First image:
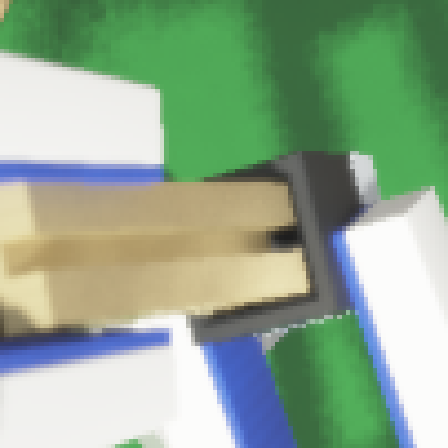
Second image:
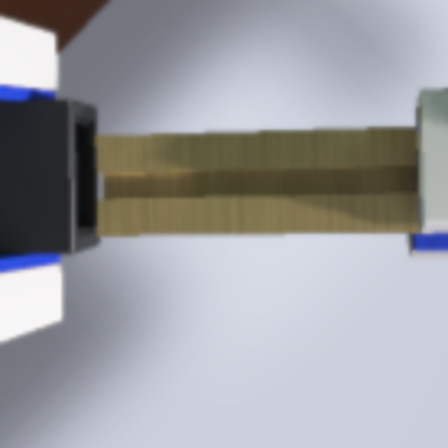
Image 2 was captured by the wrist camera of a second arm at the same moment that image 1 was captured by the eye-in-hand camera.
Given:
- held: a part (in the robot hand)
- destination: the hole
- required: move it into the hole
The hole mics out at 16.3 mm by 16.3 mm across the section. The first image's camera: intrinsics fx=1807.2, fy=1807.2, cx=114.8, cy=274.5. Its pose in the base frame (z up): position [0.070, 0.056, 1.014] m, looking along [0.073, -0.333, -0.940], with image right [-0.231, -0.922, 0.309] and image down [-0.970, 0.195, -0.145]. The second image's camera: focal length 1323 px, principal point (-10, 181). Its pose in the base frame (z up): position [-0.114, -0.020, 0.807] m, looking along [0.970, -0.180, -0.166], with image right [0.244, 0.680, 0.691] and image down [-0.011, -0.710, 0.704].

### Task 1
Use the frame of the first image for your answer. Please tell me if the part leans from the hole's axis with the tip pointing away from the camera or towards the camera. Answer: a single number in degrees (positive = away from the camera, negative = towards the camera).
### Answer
0
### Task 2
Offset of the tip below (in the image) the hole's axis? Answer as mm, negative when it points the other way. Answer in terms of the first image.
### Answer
-0.3
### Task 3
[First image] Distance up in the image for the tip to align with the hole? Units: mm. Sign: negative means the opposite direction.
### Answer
-0.3
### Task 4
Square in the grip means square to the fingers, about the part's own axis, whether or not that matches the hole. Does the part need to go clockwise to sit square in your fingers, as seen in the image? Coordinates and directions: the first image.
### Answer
Yes
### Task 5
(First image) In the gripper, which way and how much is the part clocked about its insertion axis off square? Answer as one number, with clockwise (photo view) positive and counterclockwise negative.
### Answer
-8°
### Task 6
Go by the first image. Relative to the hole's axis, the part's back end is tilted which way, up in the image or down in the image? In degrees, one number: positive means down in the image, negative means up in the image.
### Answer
0
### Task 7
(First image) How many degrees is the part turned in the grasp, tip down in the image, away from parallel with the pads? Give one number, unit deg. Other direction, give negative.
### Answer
0
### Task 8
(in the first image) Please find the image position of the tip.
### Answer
(247, 248)
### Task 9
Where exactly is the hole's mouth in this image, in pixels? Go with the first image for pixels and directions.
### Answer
(244, 250)
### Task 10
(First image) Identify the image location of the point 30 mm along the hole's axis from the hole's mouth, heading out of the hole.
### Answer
(152, 257)
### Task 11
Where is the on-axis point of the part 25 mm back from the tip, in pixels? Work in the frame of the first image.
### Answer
(171, 253)
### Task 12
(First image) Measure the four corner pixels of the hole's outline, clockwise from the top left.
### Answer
(179, 209), (283, 179), (311, 294), (206, 320)
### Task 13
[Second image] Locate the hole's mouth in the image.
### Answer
(86, 176)
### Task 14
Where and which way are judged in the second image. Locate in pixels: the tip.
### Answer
(105, 187)
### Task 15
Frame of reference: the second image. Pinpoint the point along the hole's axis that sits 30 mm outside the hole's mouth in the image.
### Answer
(285, 171)
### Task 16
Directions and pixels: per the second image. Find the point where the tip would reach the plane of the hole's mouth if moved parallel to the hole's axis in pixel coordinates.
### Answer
(87, 187)
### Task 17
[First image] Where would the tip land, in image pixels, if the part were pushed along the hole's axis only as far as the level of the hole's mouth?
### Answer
(255, 247)
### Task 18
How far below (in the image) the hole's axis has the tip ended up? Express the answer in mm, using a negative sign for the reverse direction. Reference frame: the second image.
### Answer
1.8
